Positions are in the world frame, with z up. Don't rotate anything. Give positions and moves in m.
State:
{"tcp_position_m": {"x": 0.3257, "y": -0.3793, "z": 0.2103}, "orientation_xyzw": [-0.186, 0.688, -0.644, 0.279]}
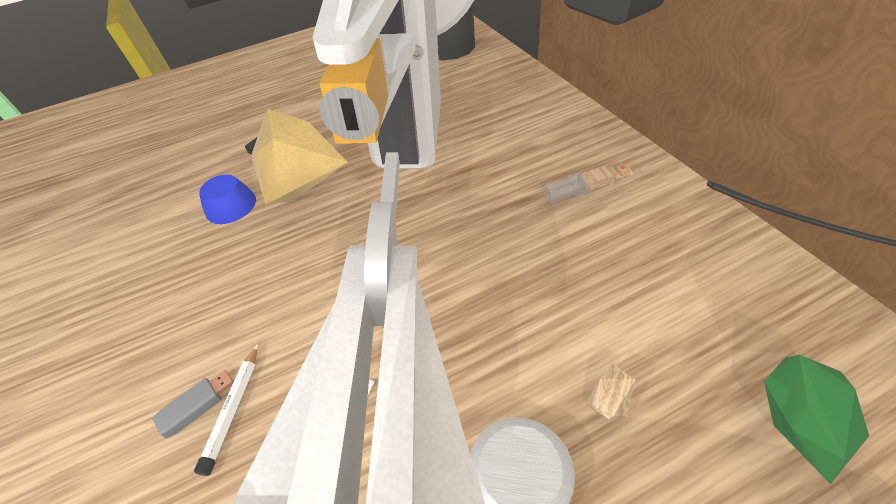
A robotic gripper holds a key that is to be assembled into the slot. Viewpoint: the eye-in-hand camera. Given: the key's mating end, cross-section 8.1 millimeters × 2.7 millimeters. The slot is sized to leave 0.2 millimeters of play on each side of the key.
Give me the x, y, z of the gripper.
{"x": 0.3257, "y": -0.3793, "z": 0.2103}

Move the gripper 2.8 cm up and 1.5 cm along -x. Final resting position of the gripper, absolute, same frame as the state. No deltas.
{"x": 0.3107, "y": -0.3793, "z": 0.2383}
